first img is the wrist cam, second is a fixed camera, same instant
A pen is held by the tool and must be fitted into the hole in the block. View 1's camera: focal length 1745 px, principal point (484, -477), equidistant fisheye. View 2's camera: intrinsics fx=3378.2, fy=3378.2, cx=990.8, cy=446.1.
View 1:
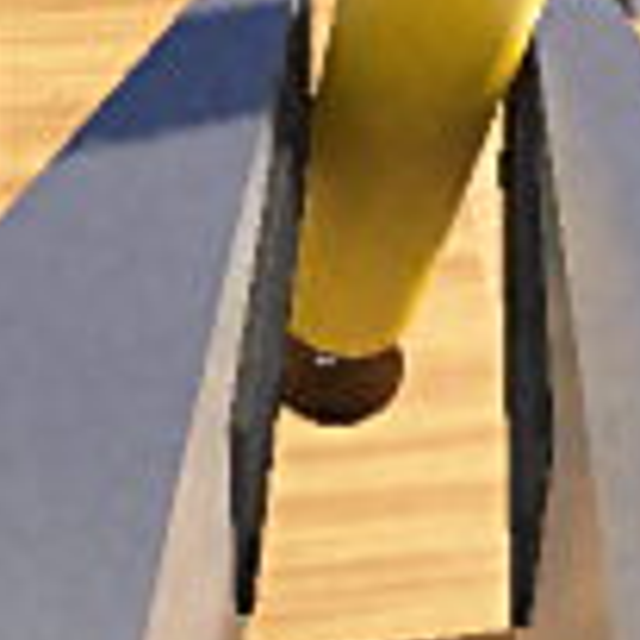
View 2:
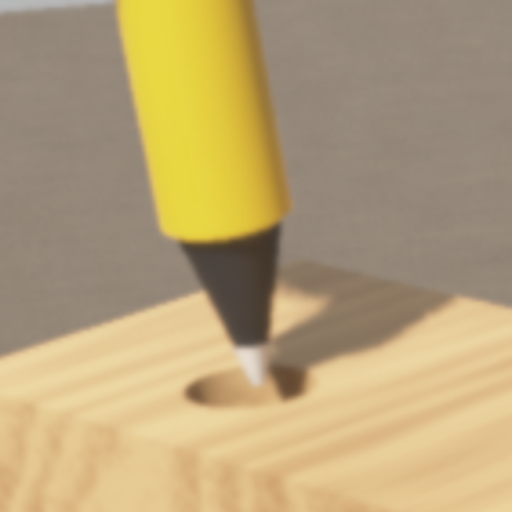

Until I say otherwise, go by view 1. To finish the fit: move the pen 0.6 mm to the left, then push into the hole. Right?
Not yet. That move goes the wrong way. Tilt the pen's back end 5 deg to the left, pivoting on its bottom. Move the pen 0.6 mm to the right. Then guide it straight in.
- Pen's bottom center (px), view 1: (326, 359)
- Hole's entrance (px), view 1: (334, 363)
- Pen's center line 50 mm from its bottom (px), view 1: (431, 16)
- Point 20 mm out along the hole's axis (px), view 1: (340, 255)
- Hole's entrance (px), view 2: (250, 386)
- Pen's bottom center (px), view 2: (259, 383)
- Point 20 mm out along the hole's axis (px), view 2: (225, 139)
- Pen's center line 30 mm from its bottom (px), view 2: (188, 14)
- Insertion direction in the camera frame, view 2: [0.02, 0.94, 0.35]
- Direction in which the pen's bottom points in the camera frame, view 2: [0.09, 0.91, 0.40]
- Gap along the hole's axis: 0.2 mm
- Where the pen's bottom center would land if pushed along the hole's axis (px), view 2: (259, 385)
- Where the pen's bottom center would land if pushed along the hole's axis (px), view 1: (326, 360)

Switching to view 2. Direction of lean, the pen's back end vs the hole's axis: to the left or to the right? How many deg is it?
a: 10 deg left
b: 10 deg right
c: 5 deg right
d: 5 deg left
d

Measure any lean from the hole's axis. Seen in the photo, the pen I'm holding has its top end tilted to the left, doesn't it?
Yes
